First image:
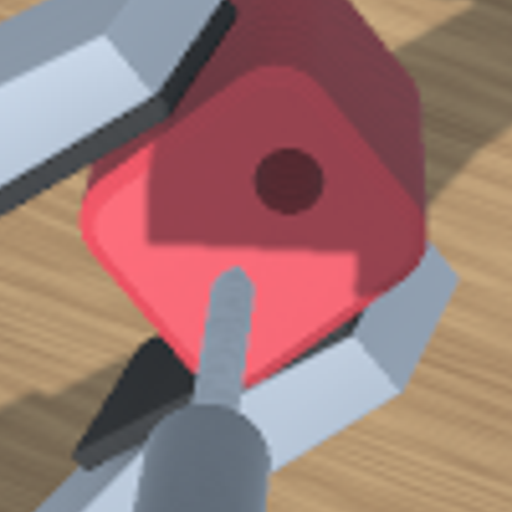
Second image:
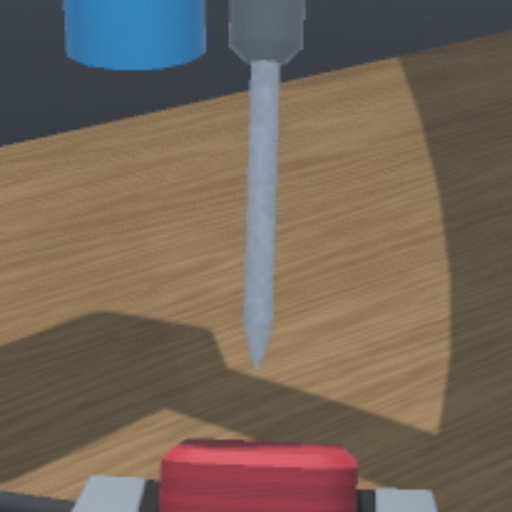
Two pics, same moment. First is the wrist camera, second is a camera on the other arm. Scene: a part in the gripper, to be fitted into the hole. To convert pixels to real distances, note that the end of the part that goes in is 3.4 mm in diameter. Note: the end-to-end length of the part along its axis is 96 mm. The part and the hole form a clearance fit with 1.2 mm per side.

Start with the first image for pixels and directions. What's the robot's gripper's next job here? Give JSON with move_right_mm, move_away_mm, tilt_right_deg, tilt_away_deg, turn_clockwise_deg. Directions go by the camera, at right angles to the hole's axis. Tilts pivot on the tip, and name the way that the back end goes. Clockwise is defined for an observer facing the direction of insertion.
{"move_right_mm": 3.6, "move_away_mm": -4.5, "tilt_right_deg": 1, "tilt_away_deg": 0, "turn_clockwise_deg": 0}
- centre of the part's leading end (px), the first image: x=236, y=268
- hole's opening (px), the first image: x=289, y=181
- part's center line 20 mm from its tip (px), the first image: x=222, y=363
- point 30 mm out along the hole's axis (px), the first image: x=280, y=319
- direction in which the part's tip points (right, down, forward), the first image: [0.02, -0.32, 0.95]
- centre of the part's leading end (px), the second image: x=256, y=369
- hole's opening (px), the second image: x=248, y=443
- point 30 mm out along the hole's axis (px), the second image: x=259, y=193
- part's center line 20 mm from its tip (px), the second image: x=261, y=197
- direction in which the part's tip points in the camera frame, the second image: [-0.03, 1.00, -0.02]
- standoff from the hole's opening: 9.0 mm
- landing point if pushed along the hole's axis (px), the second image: x=253, y=446
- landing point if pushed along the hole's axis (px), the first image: x=240, y=228
